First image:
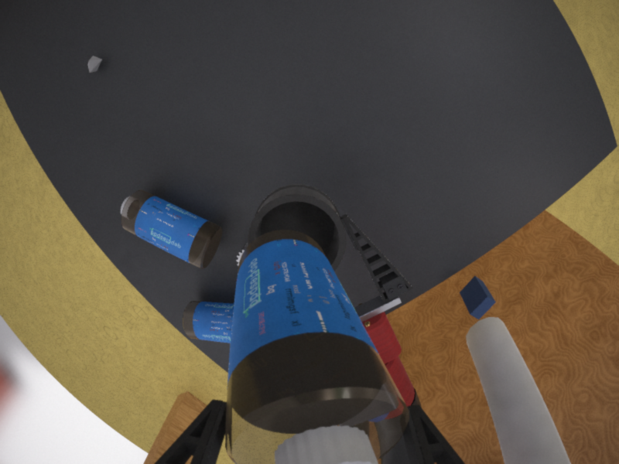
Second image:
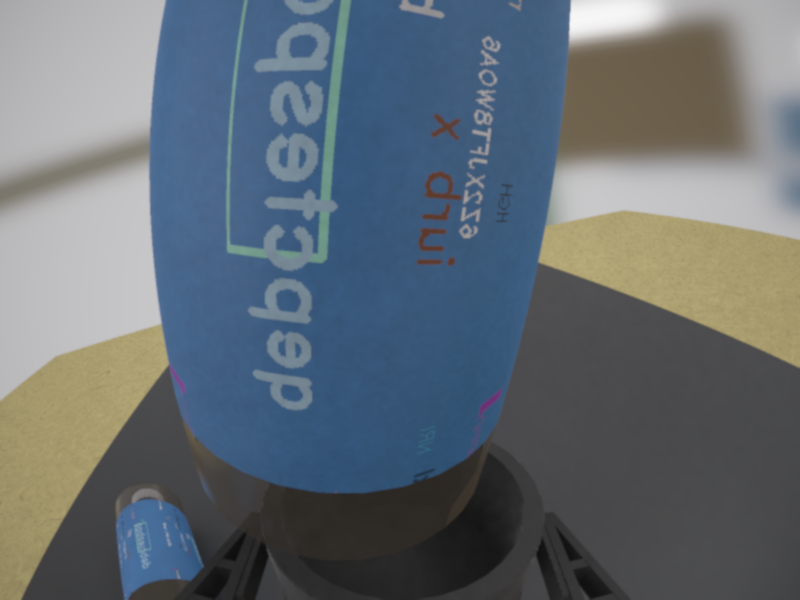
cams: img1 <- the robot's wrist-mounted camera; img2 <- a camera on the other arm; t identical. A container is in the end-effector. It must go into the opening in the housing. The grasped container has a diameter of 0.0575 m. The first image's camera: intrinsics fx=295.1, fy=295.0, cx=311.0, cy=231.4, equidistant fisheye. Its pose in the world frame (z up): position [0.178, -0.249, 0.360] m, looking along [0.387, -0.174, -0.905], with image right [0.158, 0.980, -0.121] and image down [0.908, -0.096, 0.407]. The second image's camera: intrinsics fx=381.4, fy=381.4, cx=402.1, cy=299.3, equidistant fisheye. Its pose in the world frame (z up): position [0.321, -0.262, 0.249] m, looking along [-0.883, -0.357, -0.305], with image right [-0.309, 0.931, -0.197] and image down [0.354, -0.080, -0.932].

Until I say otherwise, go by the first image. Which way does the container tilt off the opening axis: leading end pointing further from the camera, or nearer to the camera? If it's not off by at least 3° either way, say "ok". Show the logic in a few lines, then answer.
If it were straight, the container would be seen about 25° from end-on
It's seen about 27° from end-on
Its back end leans 27 - 25 = 2° further from the camera, so its leading end points nearer to the camera
Answer: ok
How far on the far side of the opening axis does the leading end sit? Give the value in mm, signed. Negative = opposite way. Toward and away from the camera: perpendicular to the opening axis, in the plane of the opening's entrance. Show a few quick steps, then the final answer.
The first image: leading end at [283, 270], opening at [296, 243]
The second image: leading end at [338, 442], opening at [402, 496]
Let g be the gap along the axis, d the offset away from the first image's camera, and s the offset to the right in the first image
s ≈ -7.5 mm
In the first image it looks 18.0 mm out along the axis: 0.33 g + 0.94 d + 0.05 s = 18.0
In the second image it looks 10.9 mm out along the axis: 0.7 g - 0.59 d - 0.39 s = 10.9
Solving: g = 21.5 mm, d = 12.0 mm
Answer: 12.0
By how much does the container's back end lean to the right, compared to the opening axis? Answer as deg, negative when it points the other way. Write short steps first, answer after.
Leading end at [283, 270]
50 mm back along its center line: [291, 315]
If it were straight, that would be at [277, 312]
The difference has a component of 14.5 px to the right
At about 2.04 px/mm, that's 14.5 / 2.04 = 7.1 mm
Its back end leans asin(7.1 / 50) = 8° that way, so its leading end points to the left
Answer: 8
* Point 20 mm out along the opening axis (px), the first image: [296, 253]
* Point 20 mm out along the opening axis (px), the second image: [402, 432]
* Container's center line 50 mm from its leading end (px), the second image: [349, 183]
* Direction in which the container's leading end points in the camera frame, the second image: [-0.10, 0.93, 0.36]
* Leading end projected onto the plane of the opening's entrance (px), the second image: [346, 512]
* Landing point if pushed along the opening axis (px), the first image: [284, 258]
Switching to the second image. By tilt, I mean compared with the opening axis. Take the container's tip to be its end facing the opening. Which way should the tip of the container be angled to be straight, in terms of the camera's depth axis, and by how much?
Toward the camera, 6°
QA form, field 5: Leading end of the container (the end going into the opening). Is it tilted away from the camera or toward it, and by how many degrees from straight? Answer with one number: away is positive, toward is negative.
6°
